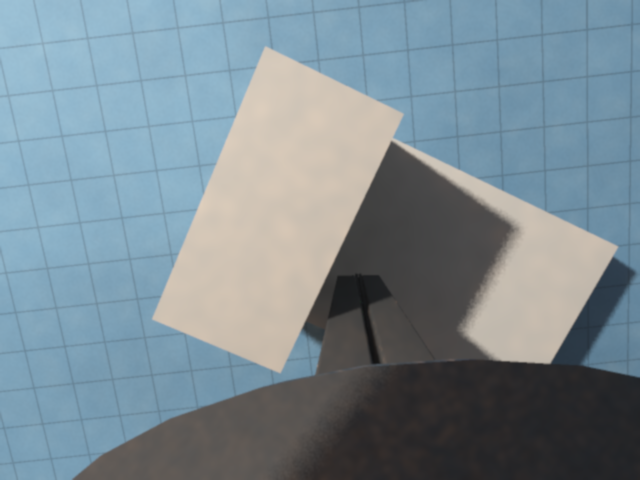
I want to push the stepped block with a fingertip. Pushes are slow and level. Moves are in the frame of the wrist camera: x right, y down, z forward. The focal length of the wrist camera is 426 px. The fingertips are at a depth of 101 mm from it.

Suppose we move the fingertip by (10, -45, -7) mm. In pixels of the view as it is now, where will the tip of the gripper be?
(408, 86)

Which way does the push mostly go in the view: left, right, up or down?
up

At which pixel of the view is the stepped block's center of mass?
(362, 240)

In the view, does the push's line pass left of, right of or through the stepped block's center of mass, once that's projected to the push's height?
Through it

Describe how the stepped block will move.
It slides along with almost no turn.

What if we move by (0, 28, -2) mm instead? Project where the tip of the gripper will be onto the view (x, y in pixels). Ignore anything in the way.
(358, 405)
